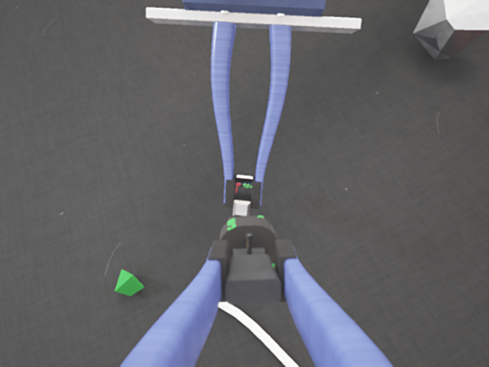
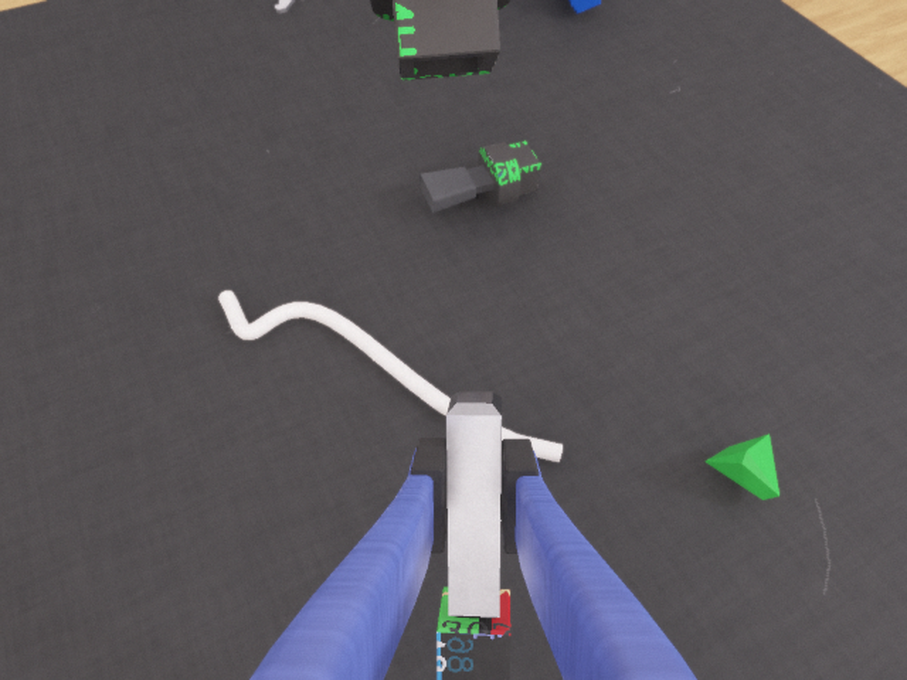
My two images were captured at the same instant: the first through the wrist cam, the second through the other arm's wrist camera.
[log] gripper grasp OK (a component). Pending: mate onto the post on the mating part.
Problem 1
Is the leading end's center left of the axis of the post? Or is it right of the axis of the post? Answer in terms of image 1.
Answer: Right
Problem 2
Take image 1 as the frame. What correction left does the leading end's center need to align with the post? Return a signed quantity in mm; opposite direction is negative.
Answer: 5.2
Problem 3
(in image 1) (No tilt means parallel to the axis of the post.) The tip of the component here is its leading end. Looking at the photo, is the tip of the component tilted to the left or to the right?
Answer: To the left.
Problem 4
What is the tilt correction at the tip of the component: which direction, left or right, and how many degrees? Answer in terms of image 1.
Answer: Right, 4°
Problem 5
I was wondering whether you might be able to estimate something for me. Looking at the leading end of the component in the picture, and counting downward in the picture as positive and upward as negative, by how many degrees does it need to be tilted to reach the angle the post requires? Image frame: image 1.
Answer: +5°
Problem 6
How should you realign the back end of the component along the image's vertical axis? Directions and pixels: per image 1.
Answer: Tilt it up
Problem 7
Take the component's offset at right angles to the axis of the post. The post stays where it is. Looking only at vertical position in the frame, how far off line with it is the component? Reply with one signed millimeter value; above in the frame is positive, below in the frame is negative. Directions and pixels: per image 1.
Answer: +5.1 mm
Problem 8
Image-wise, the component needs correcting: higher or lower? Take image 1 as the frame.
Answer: Lower
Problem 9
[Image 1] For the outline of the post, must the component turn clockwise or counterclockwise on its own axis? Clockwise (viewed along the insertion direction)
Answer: Clockwise
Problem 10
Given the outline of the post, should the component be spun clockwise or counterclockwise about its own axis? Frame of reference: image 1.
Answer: Clockwise
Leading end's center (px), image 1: [246, 233]
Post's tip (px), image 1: [241, 209]
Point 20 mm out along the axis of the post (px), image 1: [240, 217]
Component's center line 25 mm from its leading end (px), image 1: [249, 255]
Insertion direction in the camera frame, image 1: [0.03, -0.18, 0.98]
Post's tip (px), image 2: [475, 397]
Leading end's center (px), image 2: [447, 67]
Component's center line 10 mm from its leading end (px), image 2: [443, 8]
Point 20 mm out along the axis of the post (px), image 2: [474, 305]
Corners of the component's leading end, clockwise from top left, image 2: [397, 59], [501, 51], [491, 73], [401, 81]
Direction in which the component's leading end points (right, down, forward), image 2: [0.08, 0.98, 0.17]
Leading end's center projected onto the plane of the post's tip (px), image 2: [451, 405]
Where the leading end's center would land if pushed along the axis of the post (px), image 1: [249, 202]
